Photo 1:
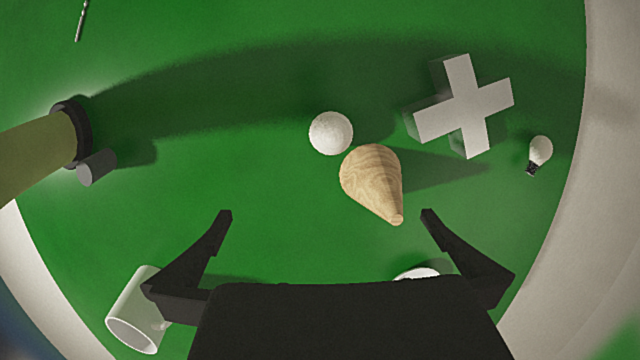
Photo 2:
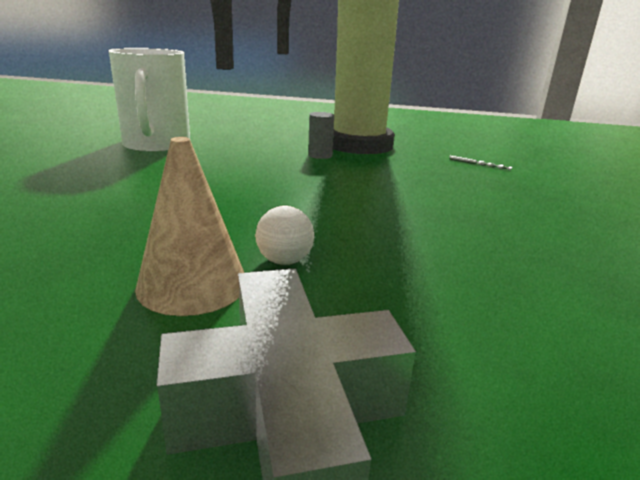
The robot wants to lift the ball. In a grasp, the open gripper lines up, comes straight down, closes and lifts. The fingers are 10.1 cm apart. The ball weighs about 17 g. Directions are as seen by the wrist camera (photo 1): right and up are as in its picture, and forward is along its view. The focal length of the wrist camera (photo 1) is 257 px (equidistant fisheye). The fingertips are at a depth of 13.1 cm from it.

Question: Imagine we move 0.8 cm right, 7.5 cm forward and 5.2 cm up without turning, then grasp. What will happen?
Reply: It slips out of the fingers as they lift.

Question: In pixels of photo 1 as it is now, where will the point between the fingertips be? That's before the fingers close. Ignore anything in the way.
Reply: [335, 139]

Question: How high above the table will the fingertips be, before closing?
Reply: 3.5 cm

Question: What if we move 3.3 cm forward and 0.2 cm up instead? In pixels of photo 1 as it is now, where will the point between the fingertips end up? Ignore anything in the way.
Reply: [327, 205]

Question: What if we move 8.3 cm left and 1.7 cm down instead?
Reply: [184, 241]

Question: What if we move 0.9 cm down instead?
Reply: [328, 233]

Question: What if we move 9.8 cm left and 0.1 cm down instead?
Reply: [160, 213]

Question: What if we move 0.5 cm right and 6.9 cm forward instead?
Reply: [332, 203]

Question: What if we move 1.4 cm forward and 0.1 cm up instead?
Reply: [328, 210]

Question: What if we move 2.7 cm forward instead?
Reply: [327, 209]

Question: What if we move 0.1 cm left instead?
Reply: [327, 216]
